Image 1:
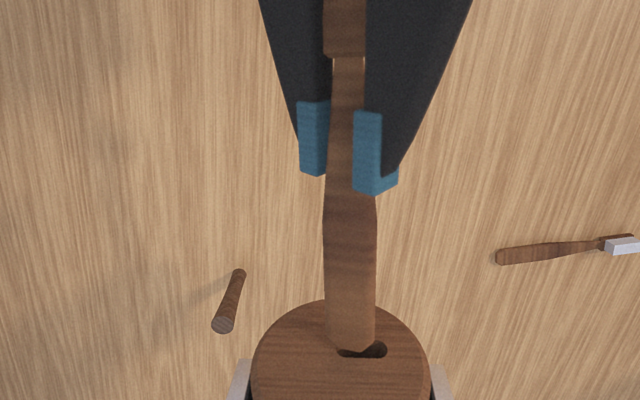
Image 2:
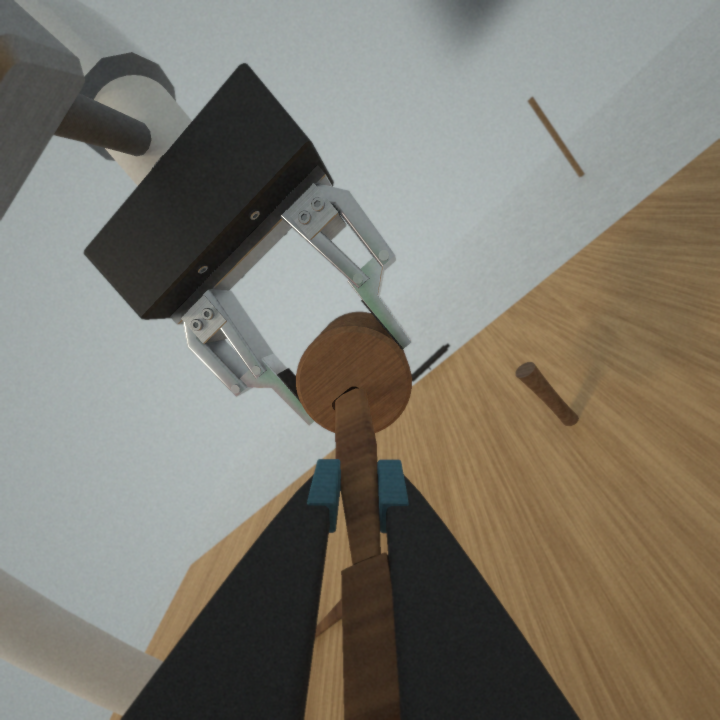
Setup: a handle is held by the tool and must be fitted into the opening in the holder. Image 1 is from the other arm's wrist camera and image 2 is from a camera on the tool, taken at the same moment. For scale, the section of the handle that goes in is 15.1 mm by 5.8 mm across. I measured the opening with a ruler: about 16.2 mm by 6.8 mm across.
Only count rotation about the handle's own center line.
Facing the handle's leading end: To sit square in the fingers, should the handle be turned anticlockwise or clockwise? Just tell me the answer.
anticlockwise

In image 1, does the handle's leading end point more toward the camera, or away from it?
away

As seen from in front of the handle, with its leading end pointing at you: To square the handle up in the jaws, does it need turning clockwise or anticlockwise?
anticlockwise

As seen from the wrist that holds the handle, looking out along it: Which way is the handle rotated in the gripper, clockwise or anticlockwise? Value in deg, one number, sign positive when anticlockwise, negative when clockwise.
25.7

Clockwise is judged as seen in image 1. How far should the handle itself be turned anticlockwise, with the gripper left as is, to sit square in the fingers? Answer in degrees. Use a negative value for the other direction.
-25.7
